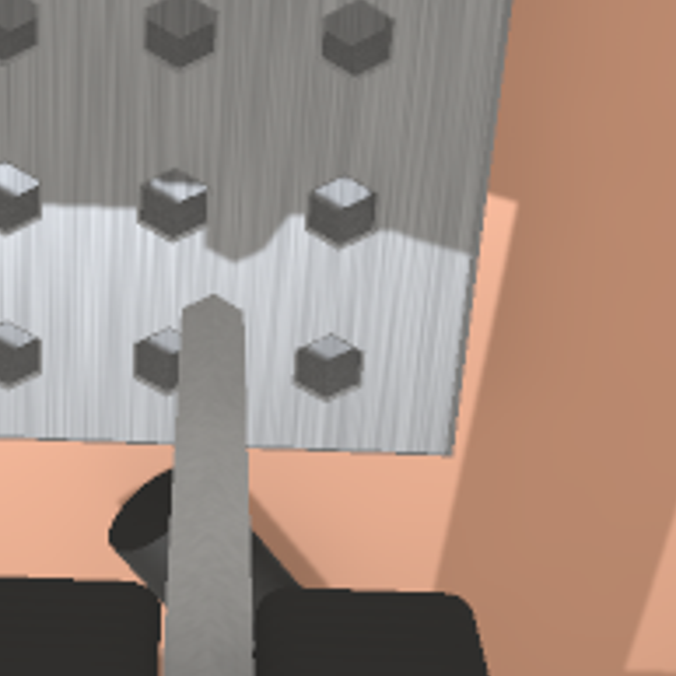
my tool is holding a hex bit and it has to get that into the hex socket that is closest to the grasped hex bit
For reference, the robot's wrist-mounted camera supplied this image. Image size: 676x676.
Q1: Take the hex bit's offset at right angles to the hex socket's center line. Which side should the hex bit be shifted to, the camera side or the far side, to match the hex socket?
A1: The camera side, 2.8 mm.
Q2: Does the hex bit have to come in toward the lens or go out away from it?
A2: in
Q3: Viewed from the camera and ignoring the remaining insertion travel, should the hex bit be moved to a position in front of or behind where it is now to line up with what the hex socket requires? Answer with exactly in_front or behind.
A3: in_front
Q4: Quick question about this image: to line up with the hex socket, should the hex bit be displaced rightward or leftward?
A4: It should be displaced leftward.
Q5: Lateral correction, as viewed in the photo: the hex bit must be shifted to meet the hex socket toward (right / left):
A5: Left
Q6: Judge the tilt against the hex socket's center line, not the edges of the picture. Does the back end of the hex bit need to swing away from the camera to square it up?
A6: Yes
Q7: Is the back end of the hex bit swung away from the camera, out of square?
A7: No
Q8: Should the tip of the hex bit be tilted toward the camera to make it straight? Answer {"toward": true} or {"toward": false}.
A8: {"toward": true}
